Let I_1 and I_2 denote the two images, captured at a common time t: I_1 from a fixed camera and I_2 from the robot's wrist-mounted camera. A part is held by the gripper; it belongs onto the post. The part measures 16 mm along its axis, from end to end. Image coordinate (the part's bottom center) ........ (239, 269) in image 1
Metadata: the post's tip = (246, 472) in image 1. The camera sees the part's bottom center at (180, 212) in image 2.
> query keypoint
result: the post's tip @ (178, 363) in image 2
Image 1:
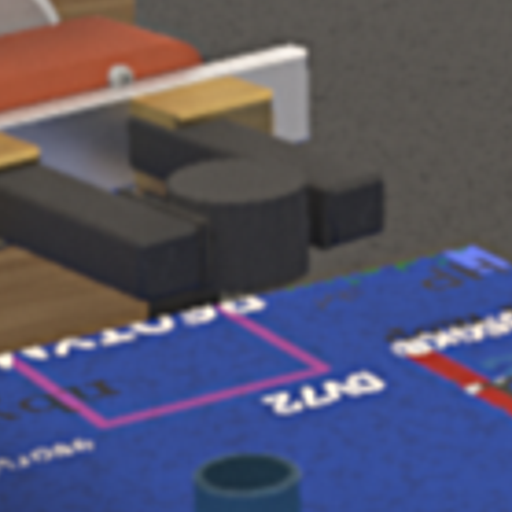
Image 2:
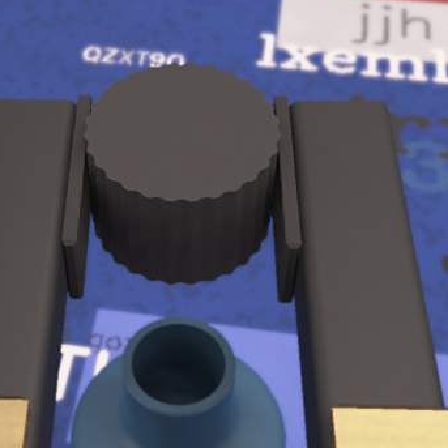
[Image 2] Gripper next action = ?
It's lined up and straight, so guide it straight on.
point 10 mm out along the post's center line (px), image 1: (244, 419)
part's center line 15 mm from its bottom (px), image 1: (237, 186)
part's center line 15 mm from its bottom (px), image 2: (181, 134)
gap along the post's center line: 37.8 mm
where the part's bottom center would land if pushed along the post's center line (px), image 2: (179, 361)
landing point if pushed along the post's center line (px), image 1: (246, 473)
